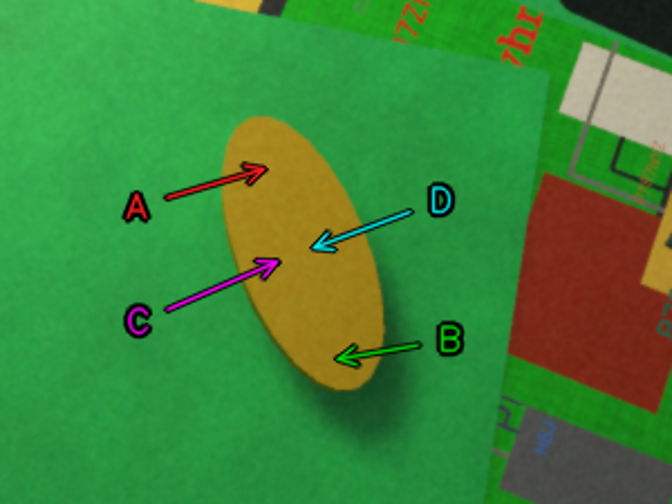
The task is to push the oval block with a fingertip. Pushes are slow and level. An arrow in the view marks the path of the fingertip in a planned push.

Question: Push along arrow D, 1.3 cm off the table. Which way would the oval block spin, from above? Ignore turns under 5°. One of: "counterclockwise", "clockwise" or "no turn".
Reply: no turn
